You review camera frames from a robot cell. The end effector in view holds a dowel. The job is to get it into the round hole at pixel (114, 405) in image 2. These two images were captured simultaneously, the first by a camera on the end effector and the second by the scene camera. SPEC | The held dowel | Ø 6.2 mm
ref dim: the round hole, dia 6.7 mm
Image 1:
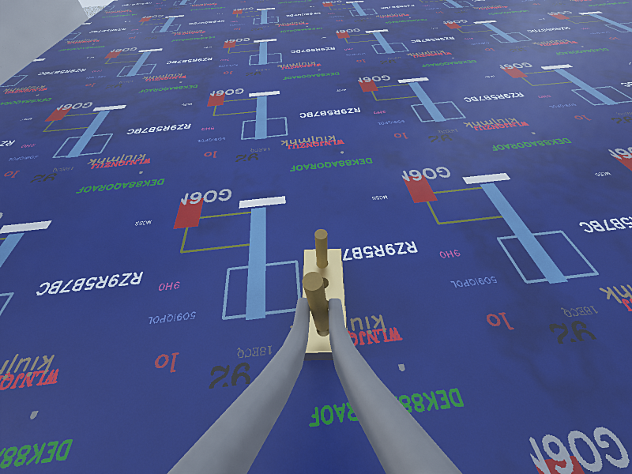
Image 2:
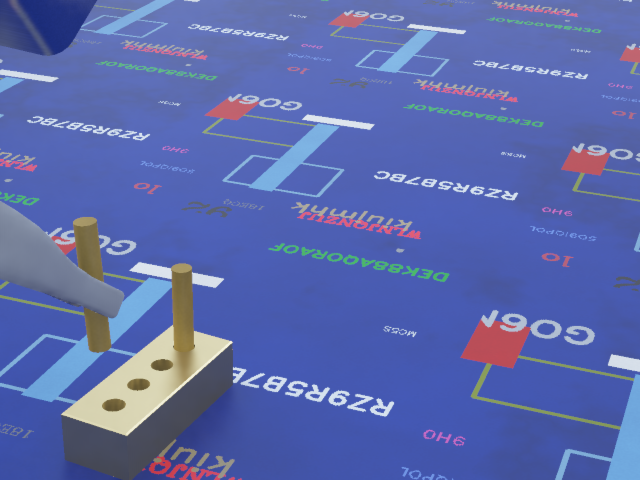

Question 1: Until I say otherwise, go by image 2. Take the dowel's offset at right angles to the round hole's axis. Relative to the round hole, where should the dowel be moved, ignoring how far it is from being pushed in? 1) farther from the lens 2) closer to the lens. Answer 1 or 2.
1
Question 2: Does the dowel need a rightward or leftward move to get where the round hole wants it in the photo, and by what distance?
Rightward, 2.8 mm
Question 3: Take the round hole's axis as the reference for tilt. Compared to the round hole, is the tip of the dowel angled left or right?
Right.
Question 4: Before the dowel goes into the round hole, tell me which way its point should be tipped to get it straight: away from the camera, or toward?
Away
